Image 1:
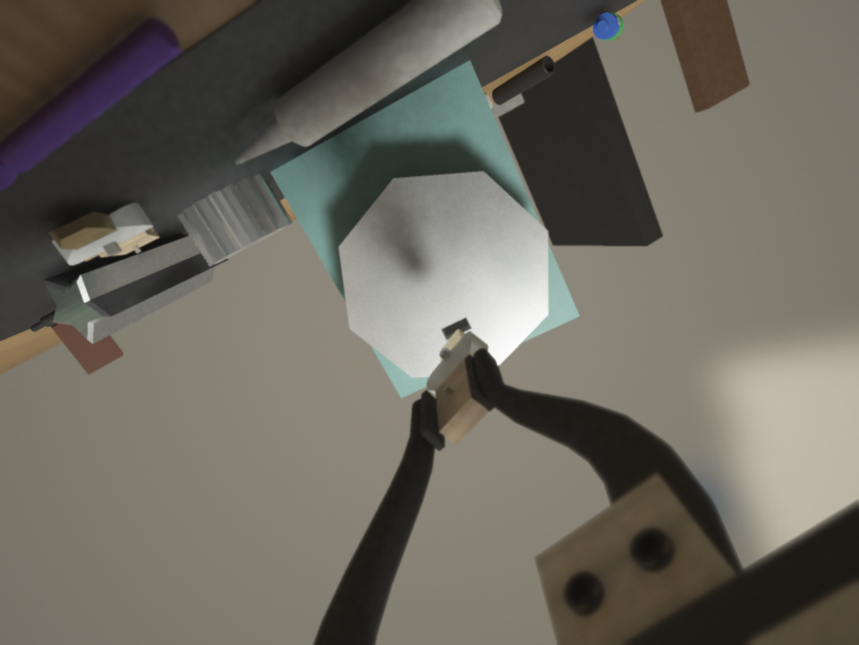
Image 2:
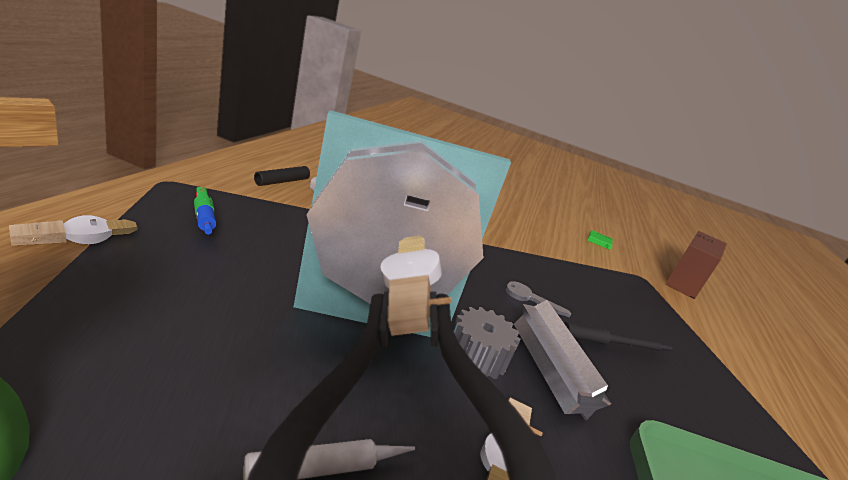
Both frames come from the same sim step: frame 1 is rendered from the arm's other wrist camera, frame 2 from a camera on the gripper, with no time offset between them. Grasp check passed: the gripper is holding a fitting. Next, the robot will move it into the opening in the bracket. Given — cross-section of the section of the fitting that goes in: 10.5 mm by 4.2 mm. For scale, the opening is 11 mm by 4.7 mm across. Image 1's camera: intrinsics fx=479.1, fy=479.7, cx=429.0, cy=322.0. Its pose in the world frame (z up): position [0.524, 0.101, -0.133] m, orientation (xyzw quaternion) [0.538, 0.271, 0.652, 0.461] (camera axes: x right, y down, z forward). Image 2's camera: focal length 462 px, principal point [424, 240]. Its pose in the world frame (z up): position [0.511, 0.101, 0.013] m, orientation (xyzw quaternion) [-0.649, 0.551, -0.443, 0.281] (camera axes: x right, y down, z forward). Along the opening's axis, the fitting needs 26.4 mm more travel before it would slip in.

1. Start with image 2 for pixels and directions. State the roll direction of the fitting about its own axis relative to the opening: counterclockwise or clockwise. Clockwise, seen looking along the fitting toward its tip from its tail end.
Counterclockwise
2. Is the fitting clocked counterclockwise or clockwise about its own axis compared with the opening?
Counterclockwise
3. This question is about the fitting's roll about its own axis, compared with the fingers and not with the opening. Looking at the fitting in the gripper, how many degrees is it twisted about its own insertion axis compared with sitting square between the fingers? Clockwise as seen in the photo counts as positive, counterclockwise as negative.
-9°
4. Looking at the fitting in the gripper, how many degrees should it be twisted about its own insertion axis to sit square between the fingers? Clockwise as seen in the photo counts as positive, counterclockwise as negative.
9°
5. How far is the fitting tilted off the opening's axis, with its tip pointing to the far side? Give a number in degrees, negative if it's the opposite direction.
0
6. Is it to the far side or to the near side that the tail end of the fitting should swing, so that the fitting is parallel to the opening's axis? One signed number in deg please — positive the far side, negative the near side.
0
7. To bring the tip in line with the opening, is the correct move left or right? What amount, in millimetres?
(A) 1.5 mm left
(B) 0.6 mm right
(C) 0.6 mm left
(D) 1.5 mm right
D
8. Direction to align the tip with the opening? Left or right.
Right
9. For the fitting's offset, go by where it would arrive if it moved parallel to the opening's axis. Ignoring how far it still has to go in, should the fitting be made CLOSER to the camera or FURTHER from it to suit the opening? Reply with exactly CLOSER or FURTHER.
CLOSER
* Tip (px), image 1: [453, 338]
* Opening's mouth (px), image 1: [456, 328]
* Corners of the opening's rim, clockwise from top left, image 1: [441, 329], [465, 318], [470, 327], [446, 339]
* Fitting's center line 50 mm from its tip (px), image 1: [461, 403]
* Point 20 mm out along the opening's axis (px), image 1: [458, 345]
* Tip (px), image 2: [412, 238]
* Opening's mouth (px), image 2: [417, 202]
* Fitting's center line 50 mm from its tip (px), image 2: [409, 308]
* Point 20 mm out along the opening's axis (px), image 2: [416, 221]
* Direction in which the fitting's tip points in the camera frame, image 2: [0.00, -0.47, 0.88]
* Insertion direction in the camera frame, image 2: [0.00, -0.47, 0.88]
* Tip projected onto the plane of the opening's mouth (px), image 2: [413, 213]
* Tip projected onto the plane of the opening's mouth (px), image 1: [450, 316]
